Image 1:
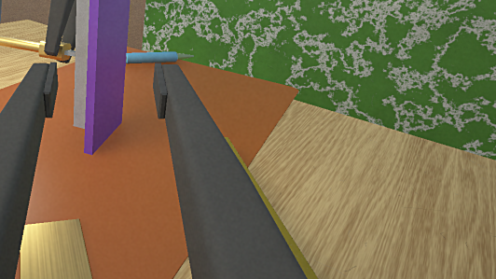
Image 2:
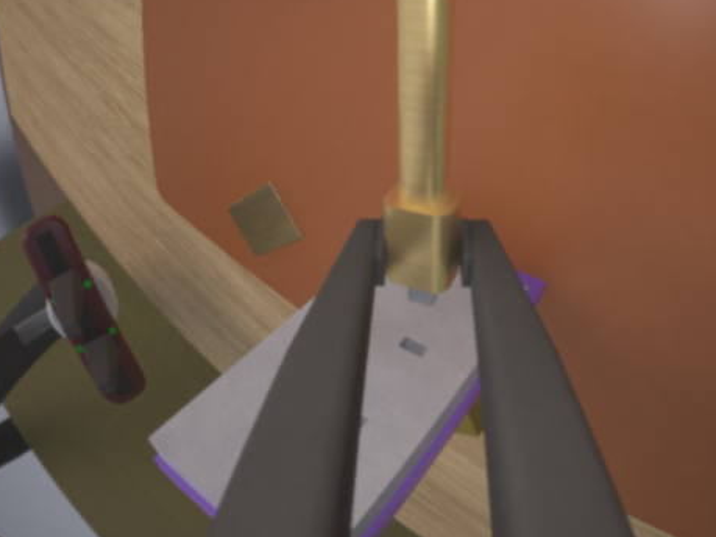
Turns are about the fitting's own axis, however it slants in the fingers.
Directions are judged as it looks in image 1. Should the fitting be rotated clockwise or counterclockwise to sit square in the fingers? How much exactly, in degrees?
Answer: 22.1° clockwise
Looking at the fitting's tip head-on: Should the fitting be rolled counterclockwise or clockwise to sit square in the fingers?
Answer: Clockwise
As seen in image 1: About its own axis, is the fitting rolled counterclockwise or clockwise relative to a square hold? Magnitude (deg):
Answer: 22.1° counterclockwise
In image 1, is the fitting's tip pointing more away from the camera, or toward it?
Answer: Toward
